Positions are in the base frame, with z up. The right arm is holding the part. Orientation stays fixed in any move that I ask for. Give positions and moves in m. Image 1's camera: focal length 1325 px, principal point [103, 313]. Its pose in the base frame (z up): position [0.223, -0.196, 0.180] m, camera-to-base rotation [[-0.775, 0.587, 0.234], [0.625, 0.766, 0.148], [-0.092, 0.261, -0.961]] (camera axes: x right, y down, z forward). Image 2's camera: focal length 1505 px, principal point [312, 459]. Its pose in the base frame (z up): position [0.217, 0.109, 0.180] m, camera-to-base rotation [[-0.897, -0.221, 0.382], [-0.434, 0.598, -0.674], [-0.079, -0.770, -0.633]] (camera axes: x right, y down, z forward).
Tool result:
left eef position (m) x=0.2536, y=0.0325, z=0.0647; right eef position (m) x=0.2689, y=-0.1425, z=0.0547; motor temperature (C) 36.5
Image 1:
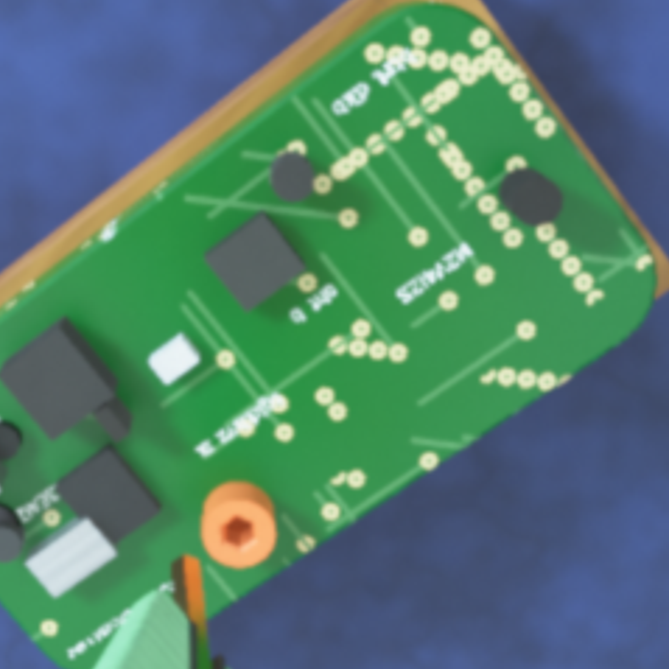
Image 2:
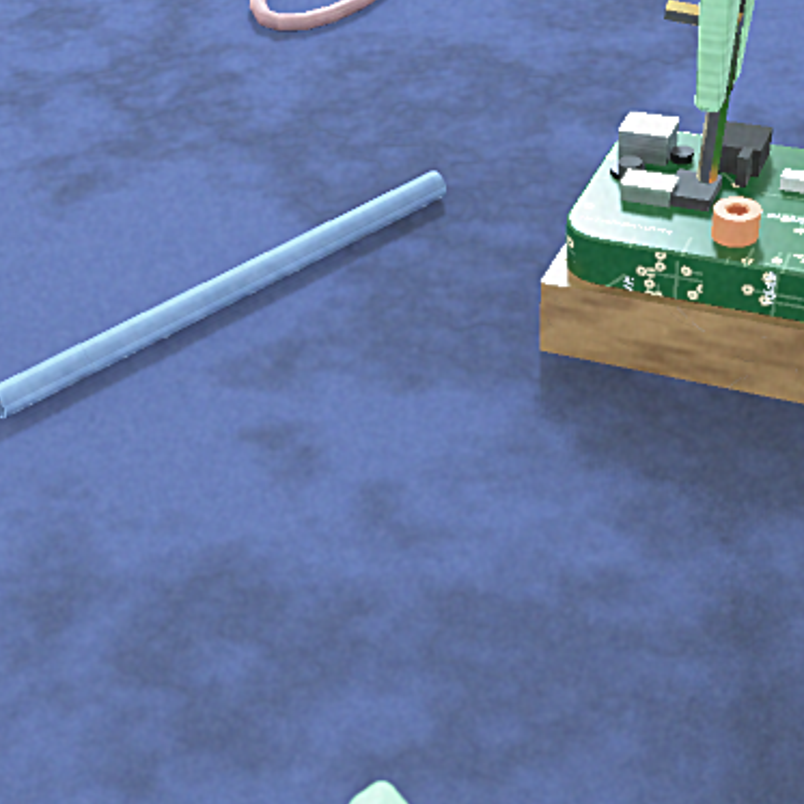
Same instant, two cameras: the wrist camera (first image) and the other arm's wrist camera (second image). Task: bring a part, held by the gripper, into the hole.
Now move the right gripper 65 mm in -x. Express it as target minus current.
x=-0.0650, y=0.0000, z=0.0000
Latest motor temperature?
36.5 C
